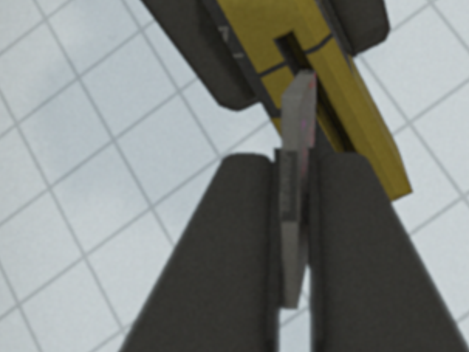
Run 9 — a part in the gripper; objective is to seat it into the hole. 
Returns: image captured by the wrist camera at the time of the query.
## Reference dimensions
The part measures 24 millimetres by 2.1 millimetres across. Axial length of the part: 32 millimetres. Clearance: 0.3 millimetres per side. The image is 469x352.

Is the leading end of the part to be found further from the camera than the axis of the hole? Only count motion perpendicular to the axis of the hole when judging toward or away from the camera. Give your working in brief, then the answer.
Leading end at (307, 154), hole at (322, 106)
Gap along the axis ≈ 5.4 mm
Pushed straight in, it lands at (305, 138)
Its miss has a component of 28.6 px further from the camera
Scale that way ≈ 6.23 px/mm
Offset = 28.6 / 6.23 = 4.6 mm
So: Yes
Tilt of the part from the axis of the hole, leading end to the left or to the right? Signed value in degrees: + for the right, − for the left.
4
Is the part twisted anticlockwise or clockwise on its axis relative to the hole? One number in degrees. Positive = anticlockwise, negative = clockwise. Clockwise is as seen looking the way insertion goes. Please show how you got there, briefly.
Across its leading end, its midline runs from (300, 153) to (314, 154)
Matched to the hole, that would run from (300, 157) to (313, 150)
So it's rolled about 27° clockwise
So: -27
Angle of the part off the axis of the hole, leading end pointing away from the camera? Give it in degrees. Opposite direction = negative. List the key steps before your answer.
Leading end at (307, 154)
30 mm back along its center line: (291, 200)
If it were straight, that would be at (322, 267)
The difference has a component of 65.6 px nearer to the camera
At about 7.75 px/mm, that's 65.6 / 7.75 = 8.5 mm
Its rear end leans asin(8.5 / 30) = 16° that way, so its leading end points further from the camera
So: 16
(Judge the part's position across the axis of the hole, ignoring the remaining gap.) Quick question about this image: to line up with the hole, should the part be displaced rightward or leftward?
It should be displaced rightward.
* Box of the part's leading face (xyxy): [299, 70, 315, 236]
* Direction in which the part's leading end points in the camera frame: [0.11, -0.08, 0.99]
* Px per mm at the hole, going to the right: 6.8
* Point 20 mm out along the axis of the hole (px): (333, 167)
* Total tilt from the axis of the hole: 17°
